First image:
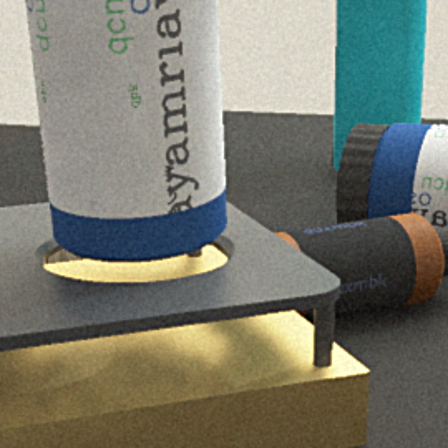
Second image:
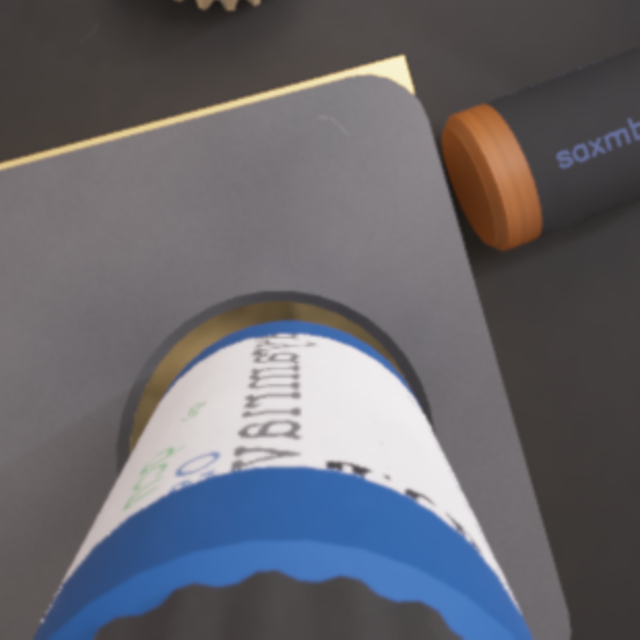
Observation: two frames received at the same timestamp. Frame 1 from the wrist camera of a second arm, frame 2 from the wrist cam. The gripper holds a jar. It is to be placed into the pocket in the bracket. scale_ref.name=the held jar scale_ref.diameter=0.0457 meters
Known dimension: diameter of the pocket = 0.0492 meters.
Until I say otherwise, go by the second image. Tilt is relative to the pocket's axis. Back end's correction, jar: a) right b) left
a
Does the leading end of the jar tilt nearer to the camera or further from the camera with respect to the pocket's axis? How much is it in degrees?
3 degrees nearer
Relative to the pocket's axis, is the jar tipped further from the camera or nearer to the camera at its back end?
Further
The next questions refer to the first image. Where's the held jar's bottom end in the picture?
(140, 234)
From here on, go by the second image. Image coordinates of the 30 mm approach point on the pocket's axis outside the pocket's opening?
(283, 518)
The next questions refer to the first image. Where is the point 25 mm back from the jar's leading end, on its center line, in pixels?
(133, 141)
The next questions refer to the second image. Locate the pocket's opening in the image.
(278, 451)
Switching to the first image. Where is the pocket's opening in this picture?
(135, 250)
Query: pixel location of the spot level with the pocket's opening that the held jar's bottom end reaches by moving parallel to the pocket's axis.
(141, 250)
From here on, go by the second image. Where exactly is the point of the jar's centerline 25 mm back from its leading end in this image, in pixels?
(287, 527)
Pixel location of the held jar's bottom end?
(288, 460)
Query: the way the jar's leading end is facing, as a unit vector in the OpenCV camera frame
[-0.02, 0.02, 1.00]
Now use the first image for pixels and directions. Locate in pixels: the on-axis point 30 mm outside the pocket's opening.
(130, 136)
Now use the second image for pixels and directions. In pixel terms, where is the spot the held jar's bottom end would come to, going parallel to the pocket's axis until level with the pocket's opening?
(287, 452)
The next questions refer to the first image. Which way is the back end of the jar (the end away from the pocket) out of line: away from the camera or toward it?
Toward it
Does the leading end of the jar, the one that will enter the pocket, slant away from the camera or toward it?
away
